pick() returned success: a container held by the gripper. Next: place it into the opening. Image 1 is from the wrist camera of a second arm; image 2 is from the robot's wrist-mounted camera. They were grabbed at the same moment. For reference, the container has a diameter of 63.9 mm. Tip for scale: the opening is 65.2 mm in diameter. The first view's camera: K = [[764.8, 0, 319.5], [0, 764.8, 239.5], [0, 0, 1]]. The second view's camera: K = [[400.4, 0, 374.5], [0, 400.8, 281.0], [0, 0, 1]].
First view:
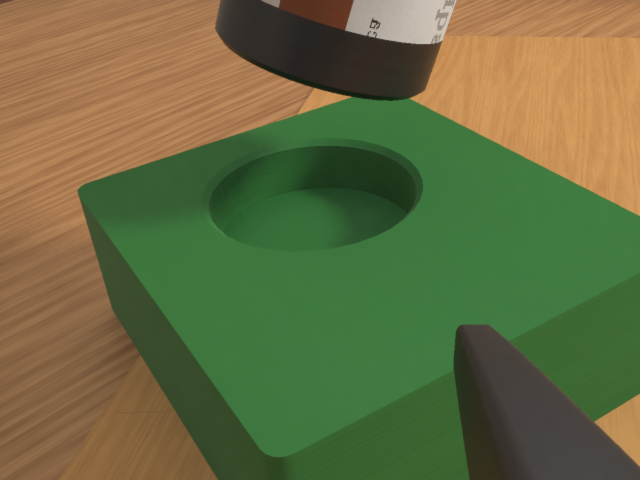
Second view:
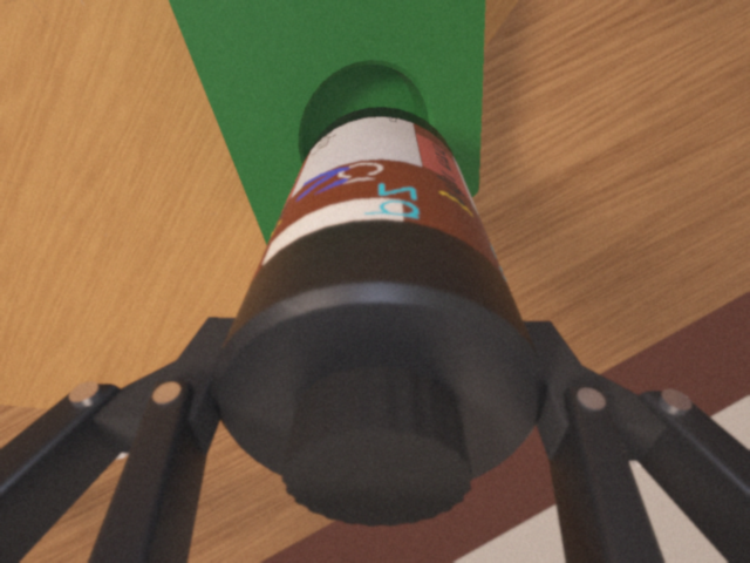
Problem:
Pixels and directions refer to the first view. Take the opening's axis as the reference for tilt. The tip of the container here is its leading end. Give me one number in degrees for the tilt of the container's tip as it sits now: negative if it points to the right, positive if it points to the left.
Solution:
+20°
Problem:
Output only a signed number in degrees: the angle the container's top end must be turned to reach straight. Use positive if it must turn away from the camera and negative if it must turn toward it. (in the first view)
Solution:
-5
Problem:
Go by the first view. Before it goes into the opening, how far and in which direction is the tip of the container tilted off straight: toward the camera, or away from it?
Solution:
5° toward the camera
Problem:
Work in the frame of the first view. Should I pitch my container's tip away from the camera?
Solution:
Yes.
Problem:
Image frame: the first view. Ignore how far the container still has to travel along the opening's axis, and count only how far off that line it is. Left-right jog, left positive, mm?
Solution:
6 mm
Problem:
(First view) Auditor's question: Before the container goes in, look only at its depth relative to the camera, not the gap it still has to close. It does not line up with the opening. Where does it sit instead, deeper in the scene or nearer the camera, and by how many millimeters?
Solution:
Deeper in the scene, 8 mm
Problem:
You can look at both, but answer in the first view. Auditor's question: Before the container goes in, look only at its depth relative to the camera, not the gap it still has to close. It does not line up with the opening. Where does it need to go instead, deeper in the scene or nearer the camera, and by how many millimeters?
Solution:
Nearer the camera, 8 mm
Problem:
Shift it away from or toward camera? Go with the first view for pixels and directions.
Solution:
Toward
